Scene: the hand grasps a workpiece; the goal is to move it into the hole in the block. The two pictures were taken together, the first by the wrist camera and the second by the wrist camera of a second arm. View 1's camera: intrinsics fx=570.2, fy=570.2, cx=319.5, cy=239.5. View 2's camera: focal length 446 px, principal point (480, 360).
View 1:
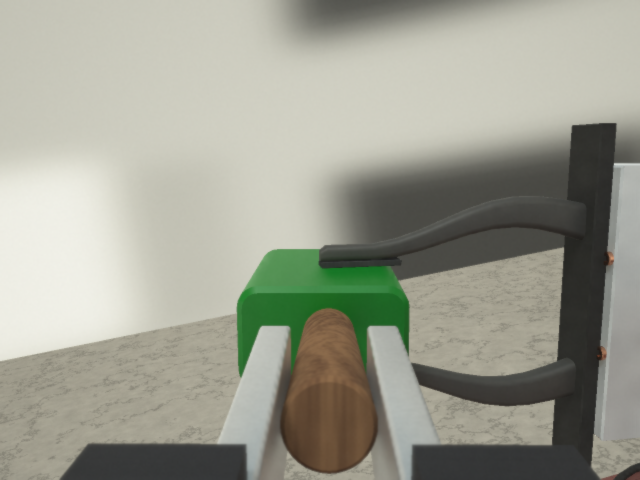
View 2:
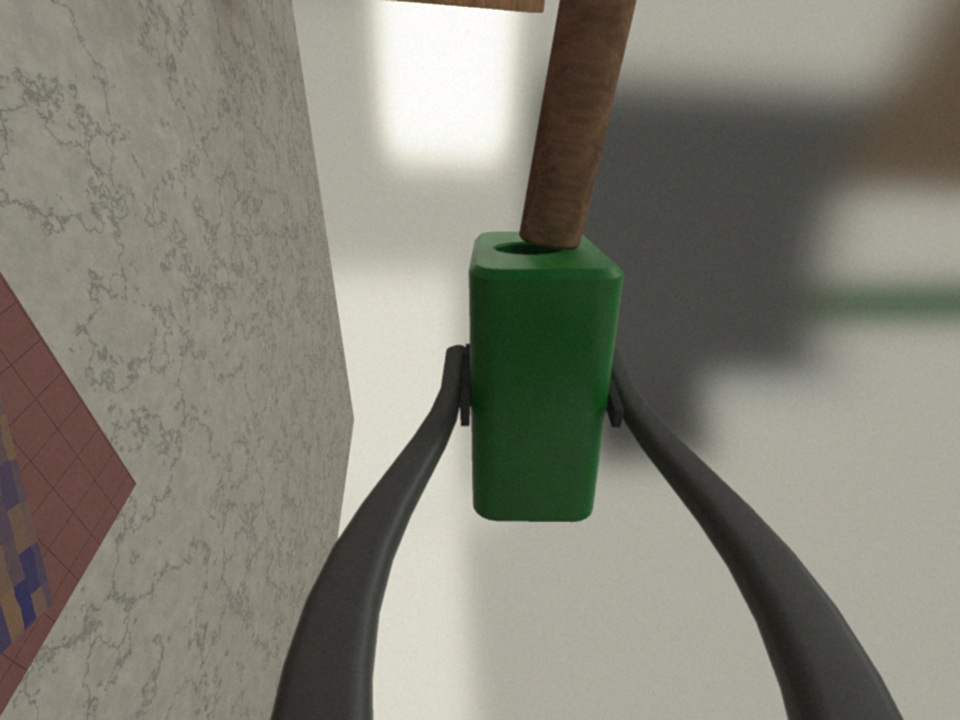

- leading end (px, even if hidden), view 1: (328, 333)
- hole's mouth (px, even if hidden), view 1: (328, 348)
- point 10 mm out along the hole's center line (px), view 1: (328, 361)
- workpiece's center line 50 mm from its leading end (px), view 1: (328, 377)
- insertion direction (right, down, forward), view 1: [0.01, -0.15, 0.99]
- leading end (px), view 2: (548, 242)
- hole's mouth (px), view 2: (527, 247)
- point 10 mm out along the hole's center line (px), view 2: (529, 203)
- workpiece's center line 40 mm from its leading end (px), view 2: (589, 41)
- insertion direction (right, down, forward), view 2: [0.01, 0.91, 0.42]
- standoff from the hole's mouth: 1.1 mm
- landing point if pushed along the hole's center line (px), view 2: (548, 247)
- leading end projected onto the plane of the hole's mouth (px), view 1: (328, 332)
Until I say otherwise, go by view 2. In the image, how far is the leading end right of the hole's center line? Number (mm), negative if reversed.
4.8
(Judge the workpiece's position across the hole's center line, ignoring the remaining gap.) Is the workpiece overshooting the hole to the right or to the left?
right
